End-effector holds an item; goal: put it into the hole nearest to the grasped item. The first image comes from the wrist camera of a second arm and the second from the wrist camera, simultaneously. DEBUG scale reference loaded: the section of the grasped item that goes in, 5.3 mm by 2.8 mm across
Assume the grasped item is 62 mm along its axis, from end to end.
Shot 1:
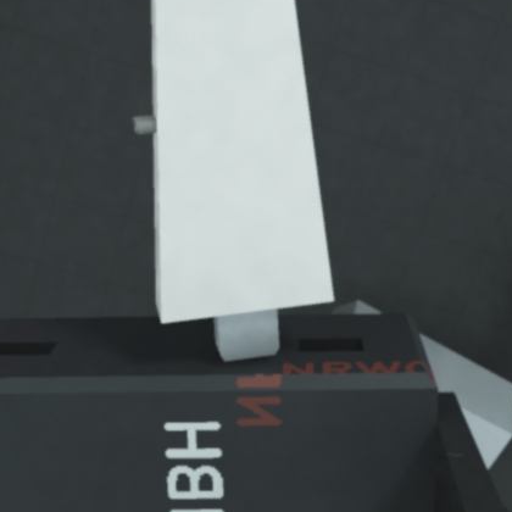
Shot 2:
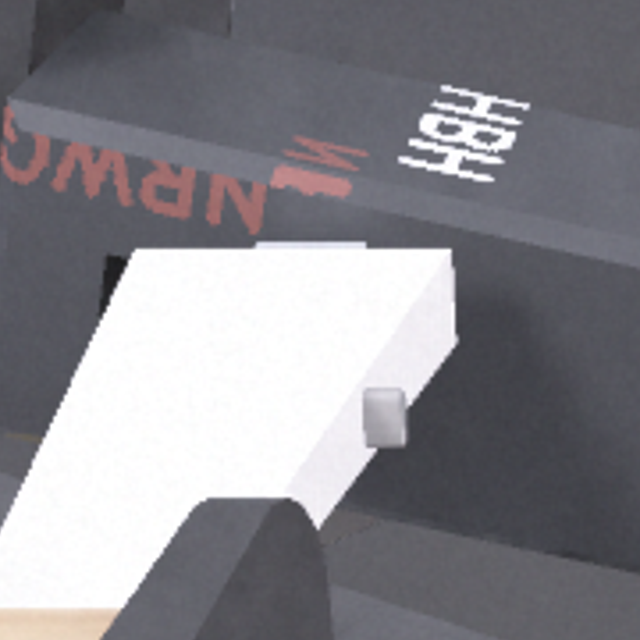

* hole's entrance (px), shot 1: [330, 344]
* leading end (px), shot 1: [247, 352]
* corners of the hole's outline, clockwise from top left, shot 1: [298, 338], [361, 338], [363, 350], [298, 351]
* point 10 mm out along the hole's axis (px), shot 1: [330, 242]
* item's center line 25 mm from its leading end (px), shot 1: [227, 72]
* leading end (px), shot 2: [316, 264]
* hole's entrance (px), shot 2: [161, 298]
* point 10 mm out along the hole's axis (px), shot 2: [102, 380]
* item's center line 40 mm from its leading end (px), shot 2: [113, 598]
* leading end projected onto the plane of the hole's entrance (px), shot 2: [320, 257]
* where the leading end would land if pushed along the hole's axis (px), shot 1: [248, 361]

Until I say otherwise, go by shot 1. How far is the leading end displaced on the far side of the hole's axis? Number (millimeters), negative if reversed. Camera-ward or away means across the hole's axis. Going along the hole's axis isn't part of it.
-4.0

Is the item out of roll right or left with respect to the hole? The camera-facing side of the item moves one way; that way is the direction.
right

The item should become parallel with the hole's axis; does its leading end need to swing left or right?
left

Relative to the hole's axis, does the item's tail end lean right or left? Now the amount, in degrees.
left, 2 degrees

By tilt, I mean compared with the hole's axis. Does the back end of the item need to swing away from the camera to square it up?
Yes

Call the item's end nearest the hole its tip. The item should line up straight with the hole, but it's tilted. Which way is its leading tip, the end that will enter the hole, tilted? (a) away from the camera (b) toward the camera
a
